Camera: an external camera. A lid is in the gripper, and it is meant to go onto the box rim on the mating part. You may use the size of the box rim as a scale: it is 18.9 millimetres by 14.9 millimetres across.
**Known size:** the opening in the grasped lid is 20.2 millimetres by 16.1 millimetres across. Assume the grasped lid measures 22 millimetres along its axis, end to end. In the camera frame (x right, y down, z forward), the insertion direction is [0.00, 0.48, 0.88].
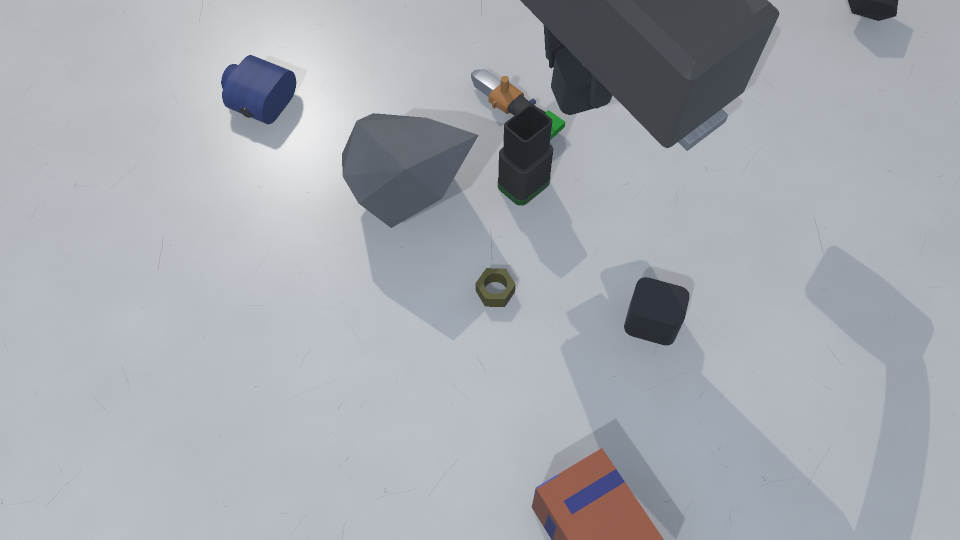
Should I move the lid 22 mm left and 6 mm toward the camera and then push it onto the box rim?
No. Tilt the lid's upper end 8.0 deg away from the camera, pivoting on its leading end. Roll it 25.1 deg counterclockwise, as seen from its upper end. Then make that move, and slide it straight on.
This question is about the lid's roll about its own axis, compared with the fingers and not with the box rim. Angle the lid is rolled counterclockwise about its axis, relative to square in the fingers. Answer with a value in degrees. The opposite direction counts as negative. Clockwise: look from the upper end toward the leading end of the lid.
-19.7
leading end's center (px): [580, 91]
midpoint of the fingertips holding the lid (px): [579, 80]
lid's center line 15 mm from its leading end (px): [585, 72]
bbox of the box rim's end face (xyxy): [502, 102, 554, 144]
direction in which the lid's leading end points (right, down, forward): [-0.01, 0.35, 0.94]
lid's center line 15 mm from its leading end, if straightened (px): [584, 68]
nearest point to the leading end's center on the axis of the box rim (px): [530, 97]
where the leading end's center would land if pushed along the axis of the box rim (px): [577, 117]
